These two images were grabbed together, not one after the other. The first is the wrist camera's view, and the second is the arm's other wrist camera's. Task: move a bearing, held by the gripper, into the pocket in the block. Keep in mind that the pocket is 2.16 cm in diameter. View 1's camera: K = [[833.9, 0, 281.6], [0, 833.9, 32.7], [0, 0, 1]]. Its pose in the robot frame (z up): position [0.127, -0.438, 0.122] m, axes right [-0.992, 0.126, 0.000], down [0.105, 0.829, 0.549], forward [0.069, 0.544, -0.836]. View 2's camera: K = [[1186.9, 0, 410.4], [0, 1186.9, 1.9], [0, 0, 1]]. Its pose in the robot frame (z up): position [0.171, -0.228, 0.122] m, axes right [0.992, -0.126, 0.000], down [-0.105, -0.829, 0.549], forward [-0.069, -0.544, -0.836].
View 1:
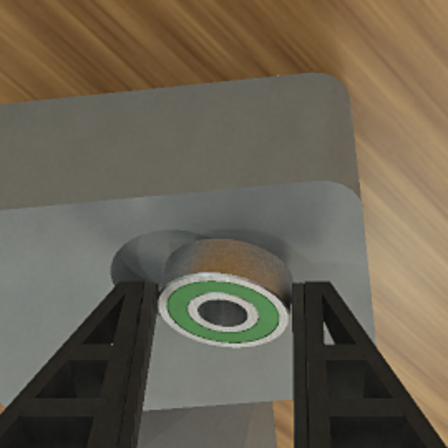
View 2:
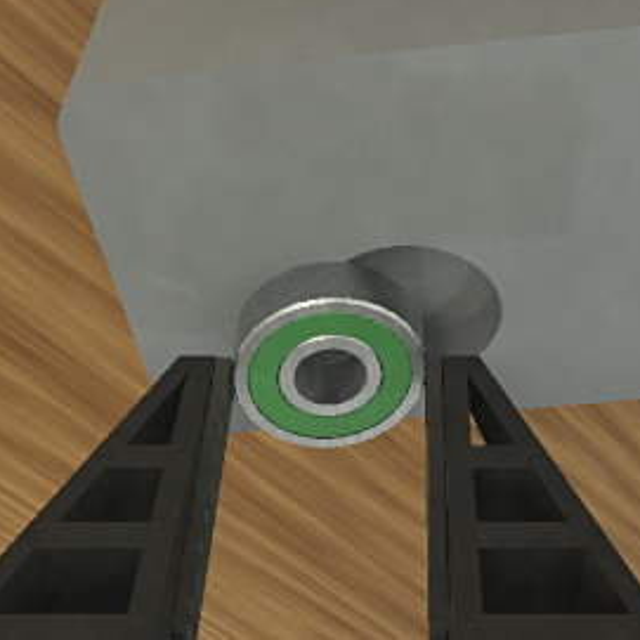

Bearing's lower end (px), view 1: (228, 277)
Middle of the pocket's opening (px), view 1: (175, 275)
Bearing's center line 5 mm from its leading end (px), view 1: (224, 305)
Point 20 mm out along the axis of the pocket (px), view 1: (161, 384)
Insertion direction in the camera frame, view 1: [0.00, -0.55, 0.84]
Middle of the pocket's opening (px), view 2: (407, 314)
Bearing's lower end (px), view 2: (328, 337)
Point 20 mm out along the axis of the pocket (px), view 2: (406, 468)
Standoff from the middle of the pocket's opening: 2 mm
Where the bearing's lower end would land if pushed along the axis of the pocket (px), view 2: (329, 324)
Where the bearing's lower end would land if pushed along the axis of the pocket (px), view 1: (229, 268)

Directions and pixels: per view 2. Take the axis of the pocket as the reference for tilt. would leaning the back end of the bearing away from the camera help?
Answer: yes

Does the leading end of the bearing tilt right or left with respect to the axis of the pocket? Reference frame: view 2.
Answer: Left

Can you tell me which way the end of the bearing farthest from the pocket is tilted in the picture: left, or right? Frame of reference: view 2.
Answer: Right

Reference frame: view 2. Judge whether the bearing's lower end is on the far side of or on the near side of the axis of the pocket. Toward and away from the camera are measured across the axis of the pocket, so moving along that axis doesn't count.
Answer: Far side

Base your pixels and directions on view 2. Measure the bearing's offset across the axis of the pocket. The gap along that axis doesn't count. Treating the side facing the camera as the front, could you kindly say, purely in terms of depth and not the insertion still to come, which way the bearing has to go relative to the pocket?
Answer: Toward the front
